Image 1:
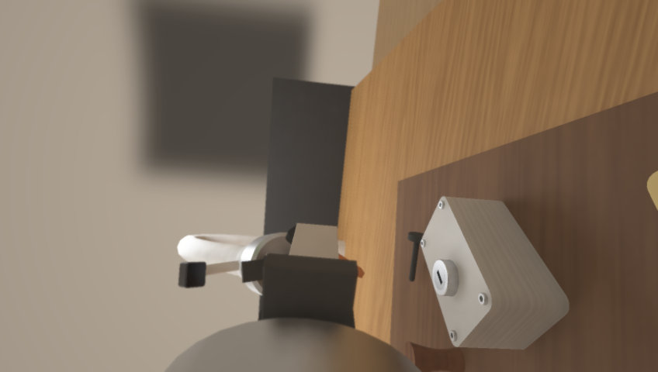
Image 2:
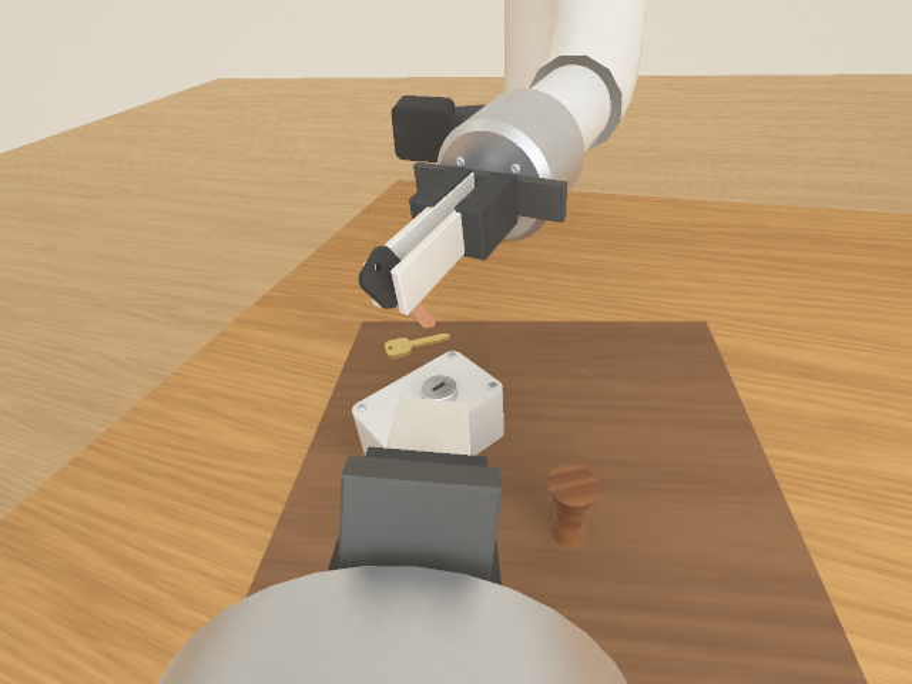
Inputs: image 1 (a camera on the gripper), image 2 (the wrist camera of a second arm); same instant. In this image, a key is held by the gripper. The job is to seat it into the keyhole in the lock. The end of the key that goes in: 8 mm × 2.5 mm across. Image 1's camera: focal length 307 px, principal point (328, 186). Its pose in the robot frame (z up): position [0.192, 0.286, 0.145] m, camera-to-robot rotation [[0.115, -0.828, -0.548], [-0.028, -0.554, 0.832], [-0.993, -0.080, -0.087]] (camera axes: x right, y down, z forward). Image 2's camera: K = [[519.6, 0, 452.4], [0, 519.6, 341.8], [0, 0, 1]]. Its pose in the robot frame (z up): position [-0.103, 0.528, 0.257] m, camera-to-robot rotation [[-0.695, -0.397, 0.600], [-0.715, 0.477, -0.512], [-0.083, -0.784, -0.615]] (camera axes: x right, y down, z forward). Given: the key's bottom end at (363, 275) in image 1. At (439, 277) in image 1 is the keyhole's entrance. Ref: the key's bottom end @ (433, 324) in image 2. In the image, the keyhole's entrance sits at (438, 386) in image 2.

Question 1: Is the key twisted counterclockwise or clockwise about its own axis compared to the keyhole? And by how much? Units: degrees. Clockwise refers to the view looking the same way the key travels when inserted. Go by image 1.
Can't tell exactly from this view: probably between 1° clockwise and 31° counterclockwise. I'd look again from closer, or from another side.

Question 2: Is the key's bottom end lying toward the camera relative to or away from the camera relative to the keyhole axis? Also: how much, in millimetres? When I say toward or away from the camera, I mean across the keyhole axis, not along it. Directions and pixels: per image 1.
1.8 mm away

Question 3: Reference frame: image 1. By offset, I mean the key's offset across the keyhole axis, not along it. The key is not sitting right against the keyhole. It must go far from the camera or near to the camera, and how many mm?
Near to the camera, by 1.8 mm.

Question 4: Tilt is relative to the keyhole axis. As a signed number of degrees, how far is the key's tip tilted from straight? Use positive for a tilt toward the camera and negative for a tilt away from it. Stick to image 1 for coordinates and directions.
+9°

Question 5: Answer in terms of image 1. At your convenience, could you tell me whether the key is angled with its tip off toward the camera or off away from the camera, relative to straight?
Toward

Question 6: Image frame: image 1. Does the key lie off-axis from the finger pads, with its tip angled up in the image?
no

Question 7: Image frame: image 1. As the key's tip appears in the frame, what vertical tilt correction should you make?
Tip tilted up

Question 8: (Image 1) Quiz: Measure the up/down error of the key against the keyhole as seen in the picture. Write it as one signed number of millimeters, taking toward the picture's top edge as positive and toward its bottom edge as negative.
-1.5 mm

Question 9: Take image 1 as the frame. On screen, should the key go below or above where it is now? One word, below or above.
above
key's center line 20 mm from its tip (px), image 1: (332, 255)
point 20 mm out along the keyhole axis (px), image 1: (405, 275)
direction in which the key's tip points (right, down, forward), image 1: [0.84, 0.51, -0.18]
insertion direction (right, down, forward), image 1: [0.99, 0.08, 0.09]
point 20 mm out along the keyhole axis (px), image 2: (435, 358)
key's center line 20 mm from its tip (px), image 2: (408, 300)
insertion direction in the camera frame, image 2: [0.08, 0.78, 0.62]
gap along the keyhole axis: 43.3 mm
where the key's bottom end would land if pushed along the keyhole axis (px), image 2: (441, 388)
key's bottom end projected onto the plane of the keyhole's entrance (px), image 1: (438, 279)

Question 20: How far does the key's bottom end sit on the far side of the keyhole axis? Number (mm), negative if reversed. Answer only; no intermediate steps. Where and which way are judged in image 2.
-1.9
